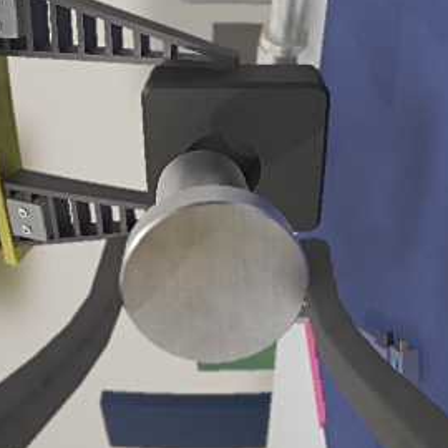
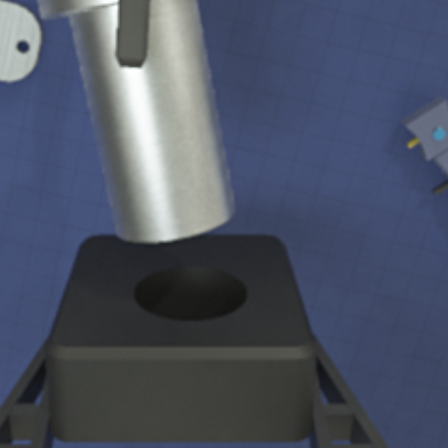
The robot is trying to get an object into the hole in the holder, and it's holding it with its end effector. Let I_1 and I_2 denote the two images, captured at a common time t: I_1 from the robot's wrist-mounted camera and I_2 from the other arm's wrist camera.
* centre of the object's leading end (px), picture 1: (202,193)
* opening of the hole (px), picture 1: (220,170)
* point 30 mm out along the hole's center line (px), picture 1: (219,226)
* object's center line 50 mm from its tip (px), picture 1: (214,282)
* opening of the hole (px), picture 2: (190,291)
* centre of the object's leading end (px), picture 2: (175,219)
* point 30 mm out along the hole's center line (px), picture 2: (190,158)
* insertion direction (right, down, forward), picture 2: [0.00, 0.96, 0.29]
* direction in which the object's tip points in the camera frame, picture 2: [0.19, 0.96, 0.19]
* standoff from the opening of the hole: 18.5 mm
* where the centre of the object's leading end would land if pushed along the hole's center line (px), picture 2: (176,302)
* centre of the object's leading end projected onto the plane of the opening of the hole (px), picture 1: (204,162)

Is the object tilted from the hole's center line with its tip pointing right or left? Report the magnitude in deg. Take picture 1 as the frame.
left, 5 degrees

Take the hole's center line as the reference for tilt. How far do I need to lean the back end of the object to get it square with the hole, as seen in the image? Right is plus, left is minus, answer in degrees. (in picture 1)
-5°

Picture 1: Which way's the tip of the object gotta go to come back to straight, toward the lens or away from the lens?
Toward

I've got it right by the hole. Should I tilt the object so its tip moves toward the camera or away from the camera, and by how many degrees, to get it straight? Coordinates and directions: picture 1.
Tip toward the camera, 11°

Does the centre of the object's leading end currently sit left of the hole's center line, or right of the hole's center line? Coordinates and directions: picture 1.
left

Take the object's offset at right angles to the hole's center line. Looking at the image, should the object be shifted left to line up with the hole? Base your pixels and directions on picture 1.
No

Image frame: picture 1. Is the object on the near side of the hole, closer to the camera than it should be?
Yes

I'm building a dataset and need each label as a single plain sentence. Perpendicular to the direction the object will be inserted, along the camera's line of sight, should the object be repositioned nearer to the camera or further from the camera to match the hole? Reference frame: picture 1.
It should be repositioned further from the camera.

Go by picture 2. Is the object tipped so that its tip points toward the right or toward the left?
Its tip points toward the right.

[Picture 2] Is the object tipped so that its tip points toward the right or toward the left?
Its tip points toward the right.
